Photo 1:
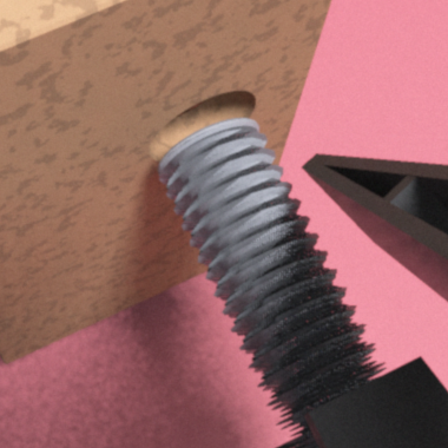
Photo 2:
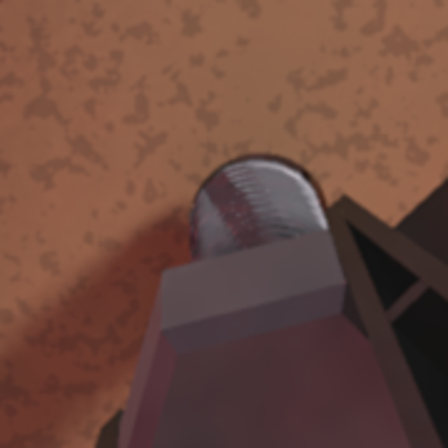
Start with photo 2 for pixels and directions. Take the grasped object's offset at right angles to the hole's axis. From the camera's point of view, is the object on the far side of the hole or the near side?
The near side
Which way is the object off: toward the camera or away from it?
Toward the camera, 0.8 mm.
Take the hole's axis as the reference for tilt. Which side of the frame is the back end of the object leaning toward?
Left
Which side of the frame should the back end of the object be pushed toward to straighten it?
Right
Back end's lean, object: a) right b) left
b
